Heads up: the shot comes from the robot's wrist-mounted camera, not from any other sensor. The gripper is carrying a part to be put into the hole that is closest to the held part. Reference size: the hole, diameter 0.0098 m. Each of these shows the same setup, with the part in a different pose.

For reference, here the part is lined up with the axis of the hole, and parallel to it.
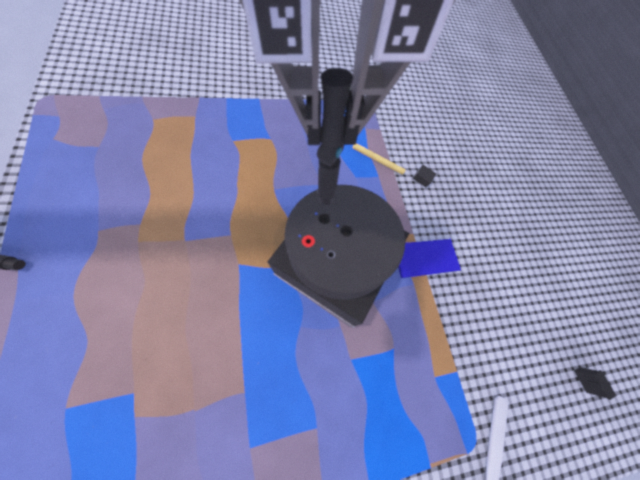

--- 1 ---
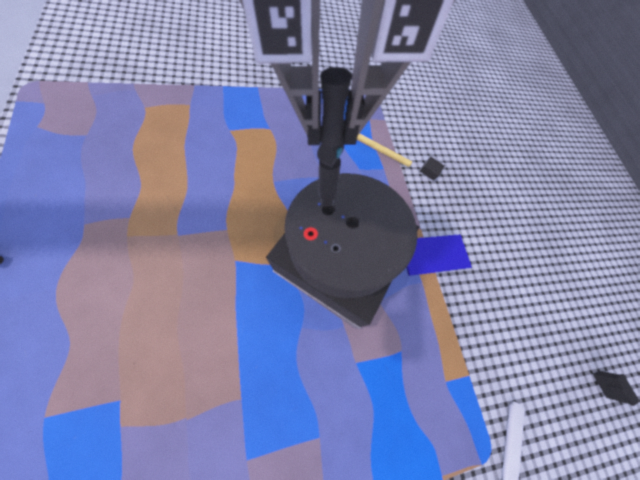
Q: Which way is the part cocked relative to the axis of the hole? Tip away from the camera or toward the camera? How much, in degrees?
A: Toward, 1.5 deg

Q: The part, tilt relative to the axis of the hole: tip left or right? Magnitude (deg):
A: Right, 0.8 deg

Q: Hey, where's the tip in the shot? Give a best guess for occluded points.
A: [327, 201]

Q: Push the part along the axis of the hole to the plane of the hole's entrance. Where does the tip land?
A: [326, 209]

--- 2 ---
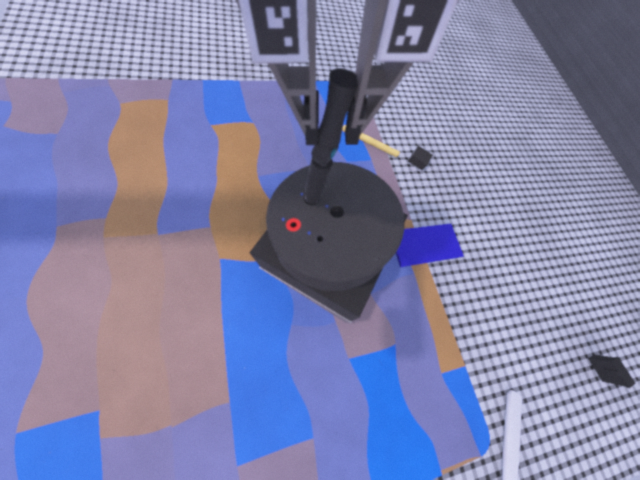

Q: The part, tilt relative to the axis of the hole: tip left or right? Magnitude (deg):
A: Left, 9.8 deg

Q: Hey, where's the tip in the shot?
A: [311, 199]

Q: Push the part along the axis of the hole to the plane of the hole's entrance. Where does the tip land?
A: [311, 200]
